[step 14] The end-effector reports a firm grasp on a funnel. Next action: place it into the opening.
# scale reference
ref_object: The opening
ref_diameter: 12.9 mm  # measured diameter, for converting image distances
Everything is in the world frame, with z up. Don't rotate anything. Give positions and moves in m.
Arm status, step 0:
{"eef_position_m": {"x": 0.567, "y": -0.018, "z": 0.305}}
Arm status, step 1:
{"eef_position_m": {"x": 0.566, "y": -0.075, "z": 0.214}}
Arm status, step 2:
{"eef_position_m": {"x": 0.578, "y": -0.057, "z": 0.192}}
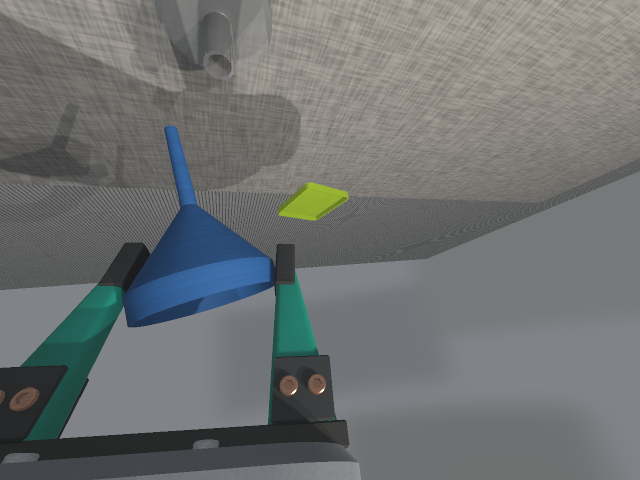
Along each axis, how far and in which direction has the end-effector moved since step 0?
{"x": 0.011, "y": -0.039, "z": -0.113}
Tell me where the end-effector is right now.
{"x": 0.578, "y": -0.057, "z": 0.192}
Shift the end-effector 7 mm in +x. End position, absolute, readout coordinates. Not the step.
{"x": 0.585, "y": -0.057, "z": 0.192}
